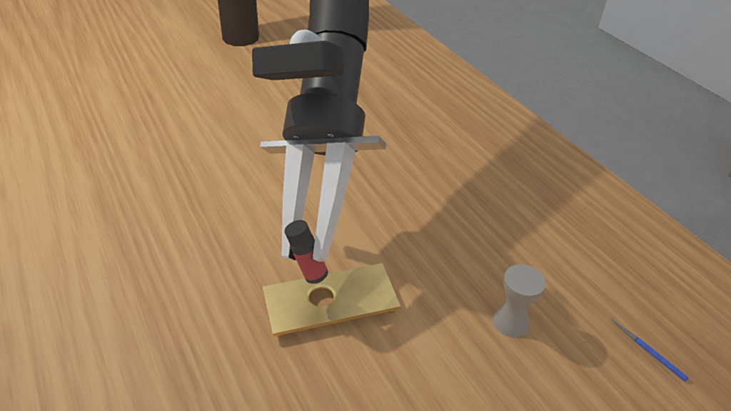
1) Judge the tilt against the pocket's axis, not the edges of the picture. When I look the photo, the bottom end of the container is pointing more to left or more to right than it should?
right
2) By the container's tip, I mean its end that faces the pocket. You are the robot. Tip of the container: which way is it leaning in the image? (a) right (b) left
a
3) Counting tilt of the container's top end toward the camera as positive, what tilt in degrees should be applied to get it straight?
7°
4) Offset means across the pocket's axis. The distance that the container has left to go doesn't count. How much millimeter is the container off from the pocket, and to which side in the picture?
3 mm to the left
